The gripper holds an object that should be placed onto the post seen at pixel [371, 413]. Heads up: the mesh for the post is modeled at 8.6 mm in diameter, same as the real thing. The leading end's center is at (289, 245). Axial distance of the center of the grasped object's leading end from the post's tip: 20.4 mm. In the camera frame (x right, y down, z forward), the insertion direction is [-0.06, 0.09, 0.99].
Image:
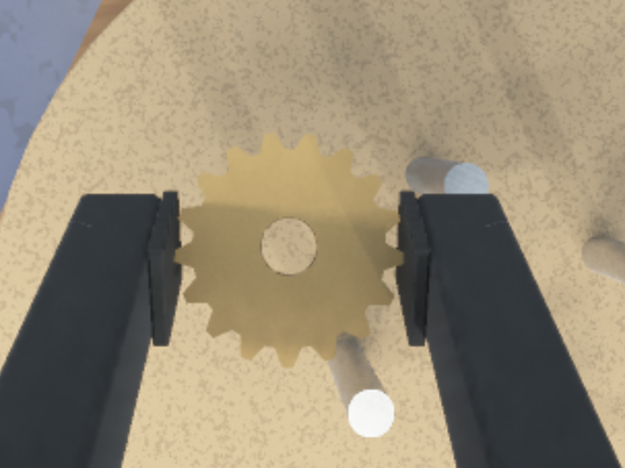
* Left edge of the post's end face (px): (348, 413)
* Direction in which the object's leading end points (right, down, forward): [0.00, 0.21, 0.98]
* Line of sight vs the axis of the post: 19°
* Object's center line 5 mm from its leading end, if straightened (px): (290, 250)
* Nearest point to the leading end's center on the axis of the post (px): (390, 454)

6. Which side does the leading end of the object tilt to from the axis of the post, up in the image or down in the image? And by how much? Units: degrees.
Down, 7°

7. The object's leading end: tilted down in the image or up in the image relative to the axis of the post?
Down

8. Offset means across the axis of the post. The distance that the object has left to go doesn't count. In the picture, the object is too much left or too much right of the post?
Too much left

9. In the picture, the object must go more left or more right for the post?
More right

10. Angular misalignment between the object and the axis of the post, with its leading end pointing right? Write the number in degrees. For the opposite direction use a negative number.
3

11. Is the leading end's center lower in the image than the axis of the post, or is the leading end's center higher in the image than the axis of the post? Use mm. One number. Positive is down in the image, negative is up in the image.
-33.2

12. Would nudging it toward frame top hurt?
Yes
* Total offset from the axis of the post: 37.0 mm
